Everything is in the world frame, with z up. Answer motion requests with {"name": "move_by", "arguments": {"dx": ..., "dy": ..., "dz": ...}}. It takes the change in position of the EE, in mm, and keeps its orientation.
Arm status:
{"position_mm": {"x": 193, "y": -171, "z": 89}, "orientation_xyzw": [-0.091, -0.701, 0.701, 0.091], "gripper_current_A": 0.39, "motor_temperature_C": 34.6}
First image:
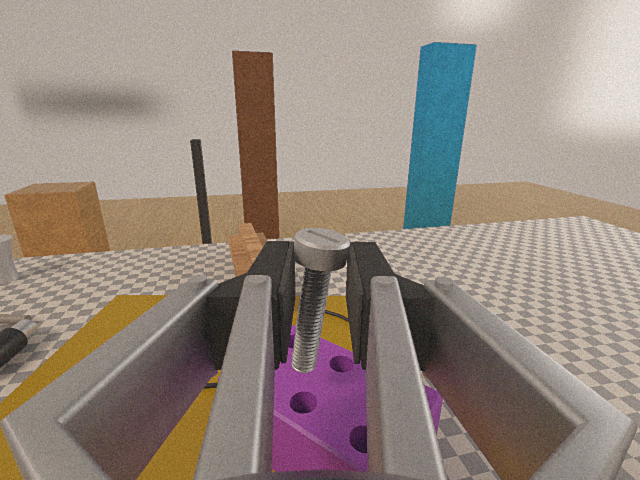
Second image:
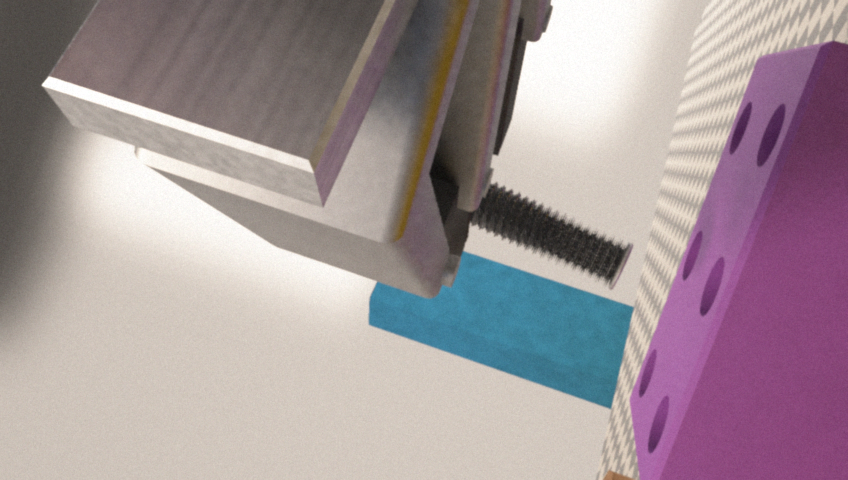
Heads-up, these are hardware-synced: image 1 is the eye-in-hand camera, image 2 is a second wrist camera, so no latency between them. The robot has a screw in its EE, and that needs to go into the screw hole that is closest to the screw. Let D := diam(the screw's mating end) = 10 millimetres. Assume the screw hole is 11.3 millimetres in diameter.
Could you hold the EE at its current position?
{"name": "move_by", "arguments": {"dx": 0, "dy": 0, "dz": 0}}
